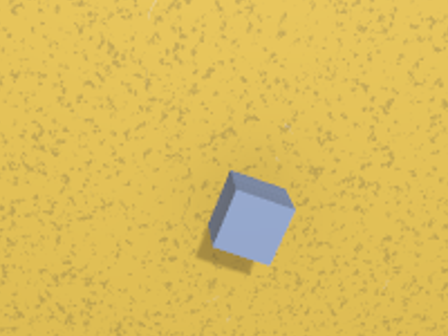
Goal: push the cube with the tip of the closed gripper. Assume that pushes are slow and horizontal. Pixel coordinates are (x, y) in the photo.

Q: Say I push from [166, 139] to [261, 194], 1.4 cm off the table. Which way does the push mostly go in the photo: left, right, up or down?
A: right

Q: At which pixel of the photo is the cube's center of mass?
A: [249, 217]

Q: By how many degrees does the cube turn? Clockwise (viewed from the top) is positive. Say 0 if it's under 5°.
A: 42
